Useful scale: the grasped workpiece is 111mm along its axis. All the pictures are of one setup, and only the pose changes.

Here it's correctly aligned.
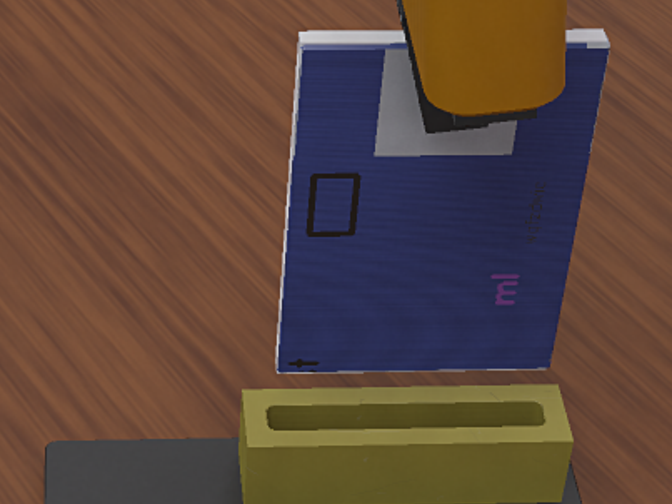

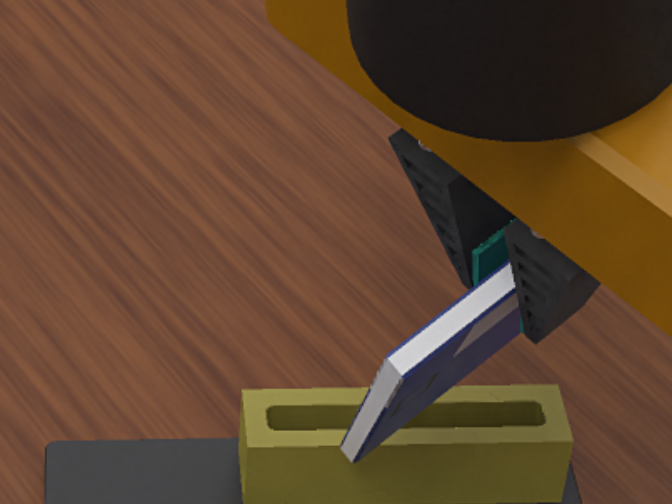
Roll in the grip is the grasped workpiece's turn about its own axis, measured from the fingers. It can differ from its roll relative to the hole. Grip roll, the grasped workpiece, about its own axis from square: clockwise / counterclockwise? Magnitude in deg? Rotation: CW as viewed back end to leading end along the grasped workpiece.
Clockwise, 4 degrees
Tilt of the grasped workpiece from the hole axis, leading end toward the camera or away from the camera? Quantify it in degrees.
Away, 33 degrees
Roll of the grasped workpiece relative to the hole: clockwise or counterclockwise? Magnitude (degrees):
Counterclockwise, 36 degrees

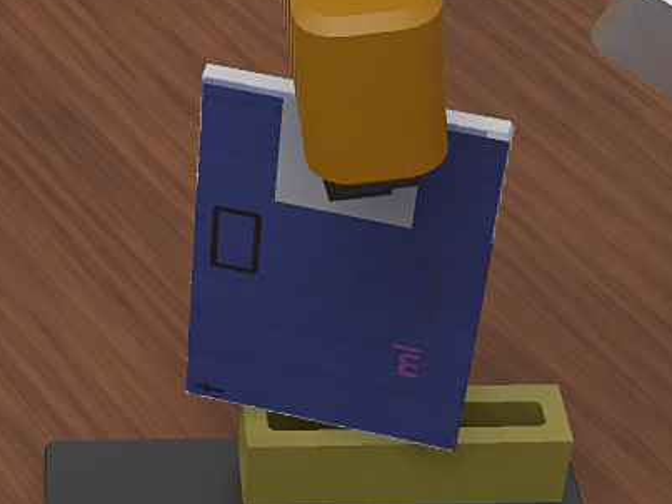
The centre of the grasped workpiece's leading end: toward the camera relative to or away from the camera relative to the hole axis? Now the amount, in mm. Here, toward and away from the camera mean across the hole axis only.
Toward, 14 mm
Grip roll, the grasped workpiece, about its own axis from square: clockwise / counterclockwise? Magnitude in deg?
Clockwise, 18 degrees
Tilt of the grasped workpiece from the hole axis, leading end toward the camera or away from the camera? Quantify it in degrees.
Away, 1 degree
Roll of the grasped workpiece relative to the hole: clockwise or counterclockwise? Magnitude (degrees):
Clockwise, 18 degrees

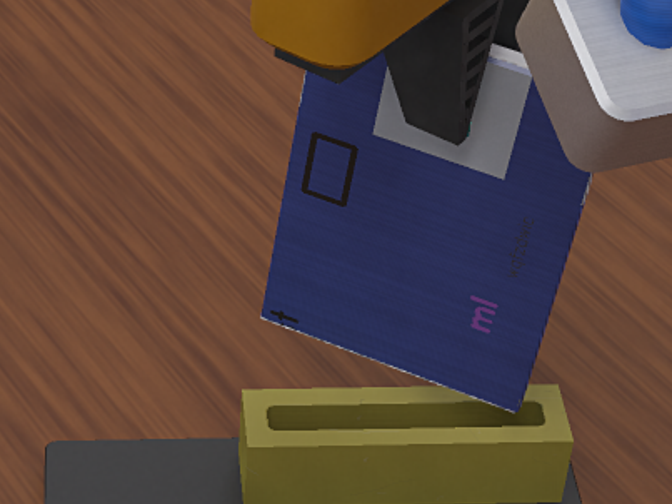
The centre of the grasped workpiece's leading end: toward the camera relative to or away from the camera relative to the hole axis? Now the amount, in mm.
Away, 1 mm
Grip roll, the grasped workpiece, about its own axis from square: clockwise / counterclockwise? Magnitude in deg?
Counterclockwise, 16 degrees
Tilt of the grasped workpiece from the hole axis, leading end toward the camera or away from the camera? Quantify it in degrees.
Away, 1 degree
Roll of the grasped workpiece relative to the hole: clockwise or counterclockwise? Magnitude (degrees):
Clockwise, 26 degrees

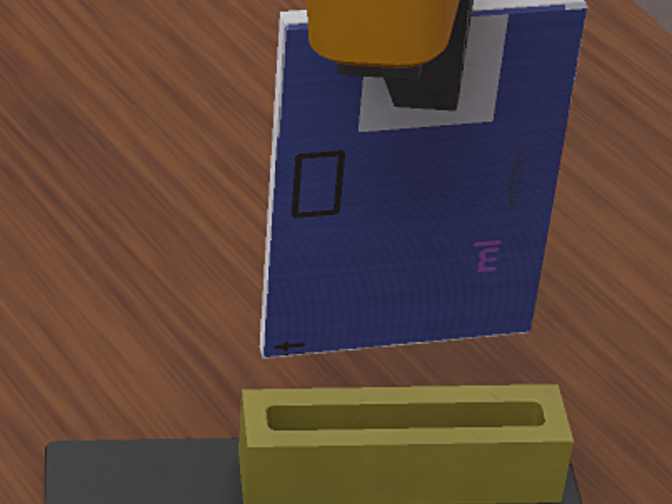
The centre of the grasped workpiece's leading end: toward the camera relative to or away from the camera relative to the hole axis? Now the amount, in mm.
Away, 3 mm
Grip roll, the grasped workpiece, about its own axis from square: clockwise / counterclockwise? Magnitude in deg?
Counterclockwise, 24 degrees
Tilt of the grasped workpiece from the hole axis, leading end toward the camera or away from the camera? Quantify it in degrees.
0 degrees
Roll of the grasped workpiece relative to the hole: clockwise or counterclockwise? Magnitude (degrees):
Counterclockwise, 6 degrees

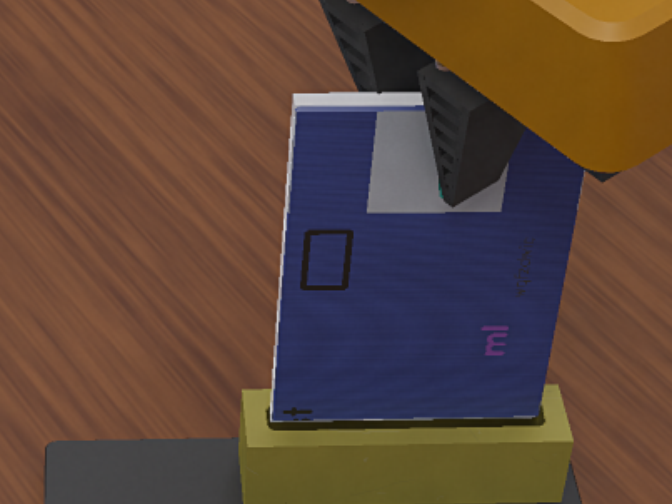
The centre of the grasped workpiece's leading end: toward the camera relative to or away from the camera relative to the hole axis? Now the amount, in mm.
0 mm
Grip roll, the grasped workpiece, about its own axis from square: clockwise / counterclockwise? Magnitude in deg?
Clockwise, 31 degrees
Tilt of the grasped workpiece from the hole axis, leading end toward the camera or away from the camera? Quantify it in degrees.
0 degrees
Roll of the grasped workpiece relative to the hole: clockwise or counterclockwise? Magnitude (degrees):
0 degrees
